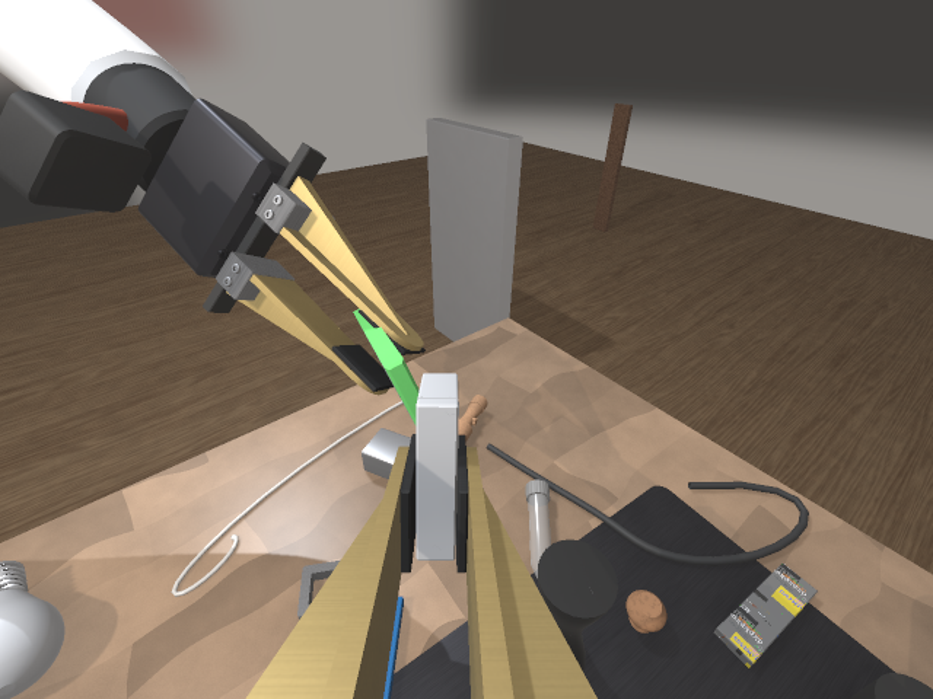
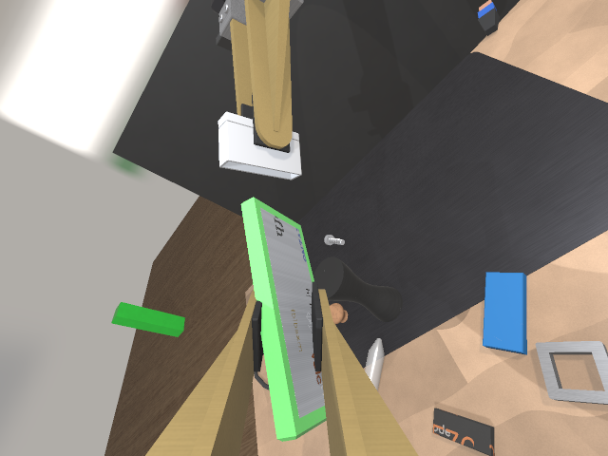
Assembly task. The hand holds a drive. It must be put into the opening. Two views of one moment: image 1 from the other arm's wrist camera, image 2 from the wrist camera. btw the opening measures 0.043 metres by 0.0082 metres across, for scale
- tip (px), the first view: [419, 410]
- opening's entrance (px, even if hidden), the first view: [439, 442]
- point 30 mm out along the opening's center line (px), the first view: [441, 406]
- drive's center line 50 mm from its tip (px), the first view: [391, 366]
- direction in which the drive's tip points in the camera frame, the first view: [0.35, 0.30, -0.89]
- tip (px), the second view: [273, 214]
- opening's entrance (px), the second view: [263, 171]
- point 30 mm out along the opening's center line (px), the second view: [265, 225]
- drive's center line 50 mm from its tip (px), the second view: [294, 312]
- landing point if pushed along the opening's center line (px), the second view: [271, 166]
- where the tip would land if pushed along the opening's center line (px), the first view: [413, 441]
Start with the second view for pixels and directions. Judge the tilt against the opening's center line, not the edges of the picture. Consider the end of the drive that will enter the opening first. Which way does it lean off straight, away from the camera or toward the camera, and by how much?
Away from the camera, 17.8°
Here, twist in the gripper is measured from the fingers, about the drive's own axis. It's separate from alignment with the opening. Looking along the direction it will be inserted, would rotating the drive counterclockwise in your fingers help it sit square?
No
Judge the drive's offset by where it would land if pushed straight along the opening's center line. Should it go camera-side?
No.
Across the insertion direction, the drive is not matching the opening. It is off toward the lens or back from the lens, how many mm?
Toward the lens, 7.0 mm.
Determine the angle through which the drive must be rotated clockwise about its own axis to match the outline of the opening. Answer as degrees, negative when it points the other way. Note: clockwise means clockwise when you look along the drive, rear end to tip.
-25.1
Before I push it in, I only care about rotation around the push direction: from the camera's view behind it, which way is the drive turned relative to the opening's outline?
Clockwise
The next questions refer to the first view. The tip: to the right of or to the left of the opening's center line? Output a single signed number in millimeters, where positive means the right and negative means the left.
-8.2
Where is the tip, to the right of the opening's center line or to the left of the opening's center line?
left
